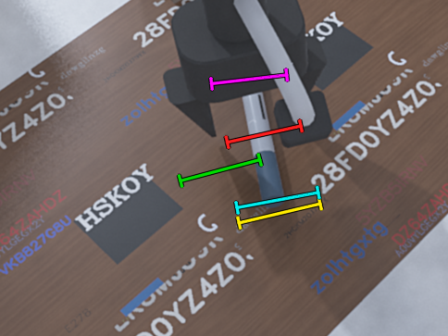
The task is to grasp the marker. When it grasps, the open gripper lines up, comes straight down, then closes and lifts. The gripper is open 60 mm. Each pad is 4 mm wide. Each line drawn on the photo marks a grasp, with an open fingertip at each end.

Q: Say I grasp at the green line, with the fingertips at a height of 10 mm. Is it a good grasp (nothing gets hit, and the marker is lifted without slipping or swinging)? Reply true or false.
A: false
